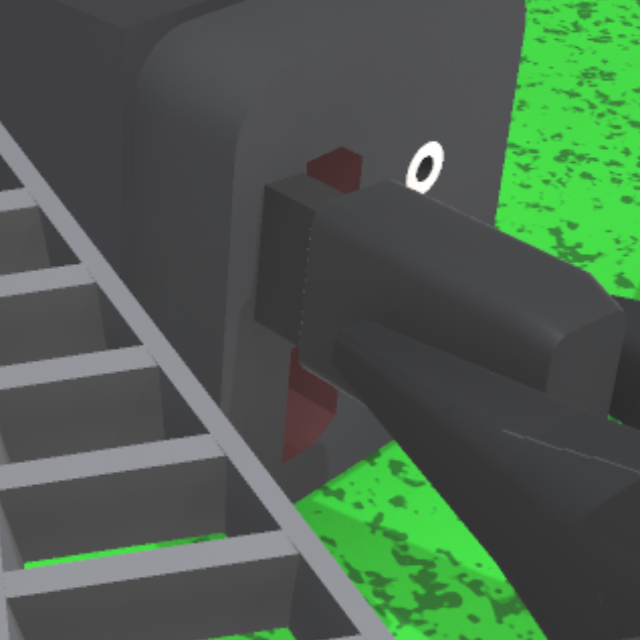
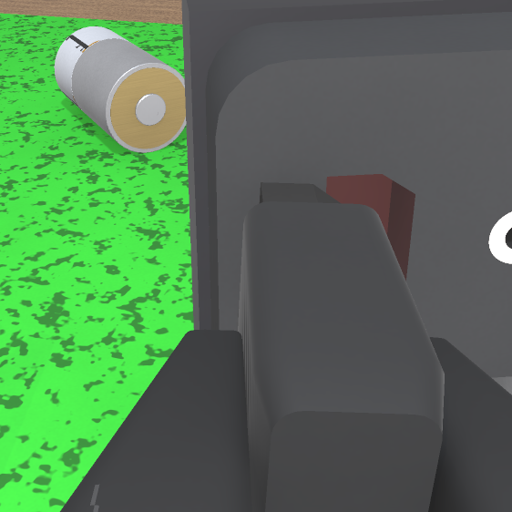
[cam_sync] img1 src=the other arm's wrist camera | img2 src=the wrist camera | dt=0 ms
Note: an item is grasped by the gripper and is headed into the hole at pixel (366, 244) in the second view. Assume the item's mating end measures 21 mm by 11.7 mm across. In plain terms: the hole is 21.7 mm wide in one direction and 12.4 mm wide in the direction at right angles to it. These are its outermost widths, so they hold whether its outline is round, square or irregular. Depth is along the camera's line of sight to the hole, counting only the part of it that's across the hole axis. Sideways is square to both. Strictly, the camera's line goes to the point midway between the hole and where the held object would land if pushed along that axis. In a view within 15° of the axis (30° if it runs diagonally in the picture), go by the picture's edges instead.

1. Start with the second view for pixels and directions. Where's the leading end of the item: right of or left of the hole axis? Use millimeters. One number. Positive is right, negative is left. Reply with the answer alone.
-9
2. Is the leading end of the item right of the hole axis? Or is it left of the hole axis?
left
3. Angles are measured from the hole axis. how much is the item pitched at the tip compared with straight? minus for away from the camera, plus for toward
-4°
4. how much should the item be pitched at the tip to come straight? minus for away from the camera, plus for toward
+4°
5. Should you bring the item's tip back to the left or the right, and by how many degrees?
The left, 3°
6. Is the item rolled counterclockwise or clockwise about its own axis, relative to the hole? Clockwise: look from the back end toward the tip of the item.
clockwise
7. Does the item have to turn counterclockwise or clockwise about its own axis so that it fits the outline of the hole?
counterclockwise
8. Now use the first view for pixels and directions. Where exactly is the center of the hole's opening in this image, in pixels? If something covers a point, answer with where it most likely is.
(330, 215)
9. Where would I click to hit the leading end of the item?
(288, 242)
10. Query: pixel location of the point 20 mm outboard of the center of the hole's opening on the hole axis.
(442, 270)
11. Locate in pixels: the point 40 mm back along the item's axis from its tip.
(515, 365)
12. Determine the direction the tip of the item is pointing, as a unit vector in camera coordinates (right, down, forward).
[-0.61, -0.37, 0.70]
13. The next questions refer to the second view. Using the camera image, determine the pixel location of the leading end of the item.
(298, 252)
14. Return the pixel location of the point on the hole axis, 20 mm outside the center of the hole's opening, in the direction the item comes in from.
(406, 324)
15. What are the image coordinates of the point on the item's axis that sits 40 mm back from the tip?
(333, 439)
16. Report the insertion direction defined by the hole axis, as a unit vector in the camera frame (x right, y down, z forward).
[-0.05, -0.48, 0.88]
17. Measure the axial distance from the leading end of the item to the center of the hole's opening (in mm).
1 mm
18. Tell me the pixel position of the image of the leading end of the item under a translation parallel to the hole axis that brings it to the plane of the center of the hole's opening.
(296, 249)
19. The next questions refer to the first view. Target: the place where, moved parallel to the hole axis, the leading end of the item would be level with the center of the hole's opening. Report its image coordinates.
(283, 239)
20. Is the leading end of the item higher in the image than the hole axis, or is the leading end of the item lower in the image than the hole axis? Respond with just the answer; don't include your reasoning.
lower
